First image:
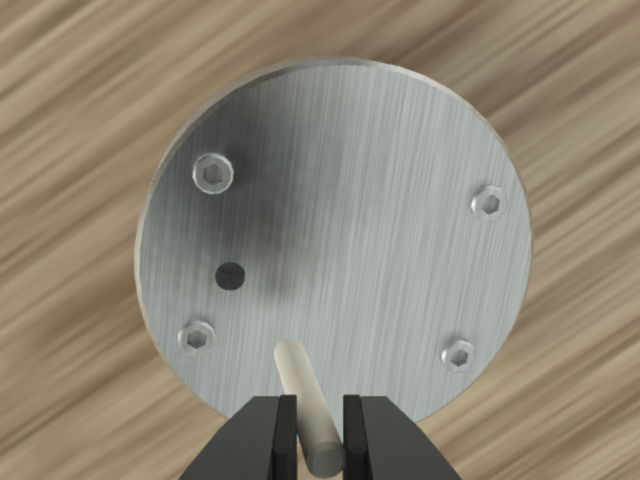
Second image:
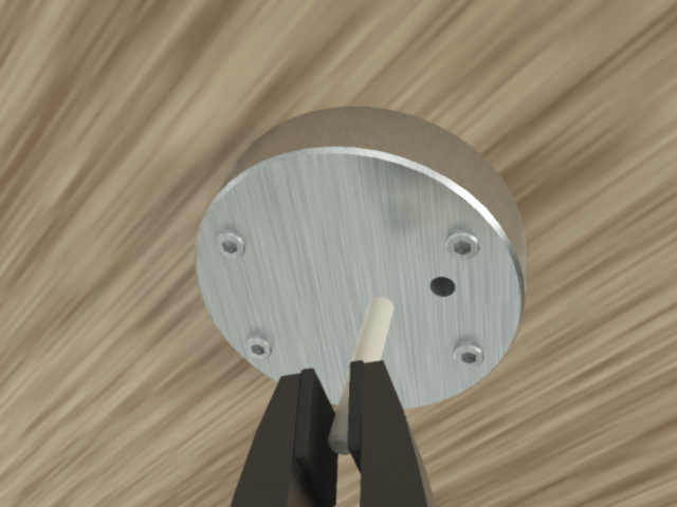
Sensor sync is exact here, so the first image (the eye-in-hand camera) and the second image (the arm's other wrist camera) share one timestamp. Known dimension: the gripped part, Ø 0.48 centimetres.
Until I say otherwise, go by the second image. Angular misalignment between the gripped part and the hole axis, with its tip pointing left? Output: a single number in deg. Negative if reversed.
-1
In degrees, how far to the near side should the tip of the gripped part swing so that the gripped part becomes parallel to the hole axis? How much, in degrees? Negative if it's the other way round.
-3
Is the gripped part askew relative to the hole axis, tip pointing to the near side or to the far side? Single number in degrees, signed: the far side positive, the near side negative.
-3
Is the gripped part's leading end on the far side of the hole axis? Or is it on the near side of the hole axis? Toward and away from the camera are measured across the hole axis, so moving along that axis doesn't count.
near side
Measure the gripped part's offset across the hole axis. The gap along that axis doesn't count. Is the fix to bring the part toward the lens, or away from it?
Away from the lens, 4.3 mm.
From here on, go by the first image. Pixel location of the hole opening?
[230, 276]
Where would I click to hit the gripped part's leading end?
[288, 350]
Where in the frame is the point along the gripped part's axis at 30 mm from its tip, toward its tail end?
[323, 450]
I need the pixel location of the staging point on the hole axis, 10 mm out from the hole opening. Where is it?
[231, 297]
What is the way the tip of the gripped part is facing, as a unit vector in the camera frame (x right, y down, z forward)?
[-0.18, -0.24, 0.95]
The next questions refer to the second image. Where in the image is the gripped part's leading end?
[381, 304]
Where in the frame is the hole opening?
[442, 286]
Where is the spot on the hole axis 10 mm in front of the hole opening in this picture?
[437, 319]
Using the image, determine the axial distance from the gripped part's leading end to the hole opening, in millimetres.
13.8 mm
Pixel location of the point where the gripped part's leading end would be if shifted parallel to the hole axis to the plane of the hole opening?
[392, 259]
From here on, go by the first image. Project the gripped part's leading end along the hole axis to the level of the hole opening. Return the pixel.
[281, 317]
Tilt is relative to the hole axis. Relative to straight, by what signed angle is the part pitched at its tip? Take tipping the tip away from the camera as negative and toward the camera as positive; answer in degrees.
-2°
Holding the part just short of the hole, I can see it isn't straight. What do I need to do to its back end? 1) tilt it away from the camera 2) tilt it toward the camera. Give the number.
1
